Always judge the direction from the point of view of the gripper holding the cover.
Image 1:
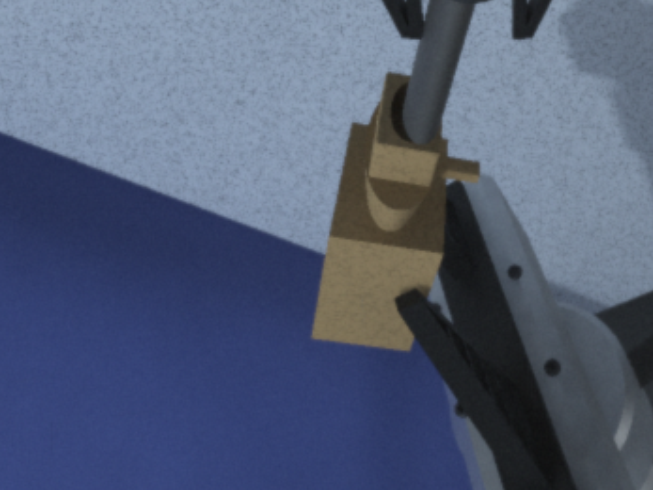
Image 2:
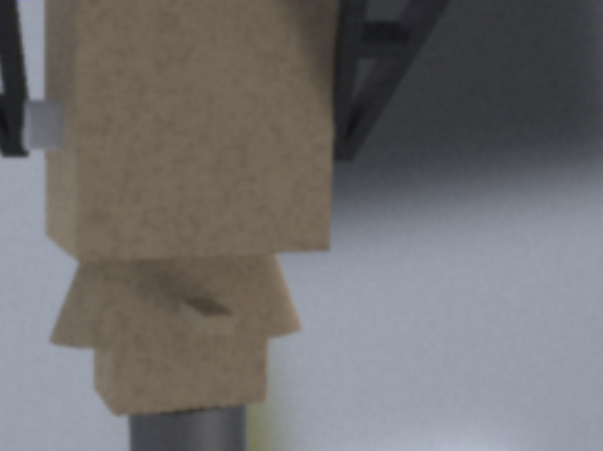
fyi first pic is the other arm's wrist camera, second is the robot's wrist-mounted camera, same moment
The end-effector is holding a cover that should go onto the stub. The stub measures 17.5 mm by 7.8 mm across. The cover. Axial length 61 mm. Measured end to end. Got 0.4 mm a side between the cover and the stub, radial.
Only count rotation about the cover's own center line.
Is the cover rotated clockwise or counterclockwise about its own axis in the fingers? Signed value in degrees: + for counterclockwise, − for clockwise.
+17.7
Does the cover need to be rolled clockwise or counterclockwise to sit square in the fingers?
clockwise
